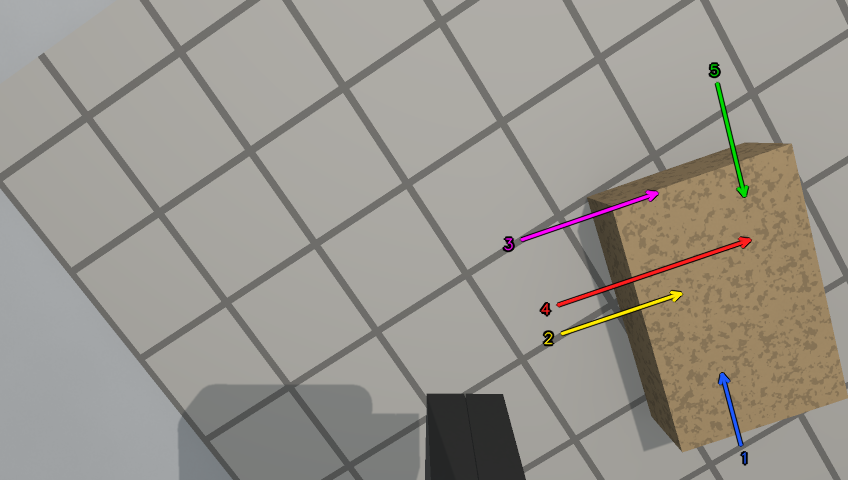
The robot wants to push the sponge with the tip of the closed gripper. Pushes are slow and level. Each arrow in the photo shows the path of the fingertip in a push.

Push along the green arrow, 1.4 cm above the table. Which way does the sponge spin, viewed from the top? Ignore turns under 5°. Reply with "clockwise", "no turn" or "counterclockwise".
clockwise
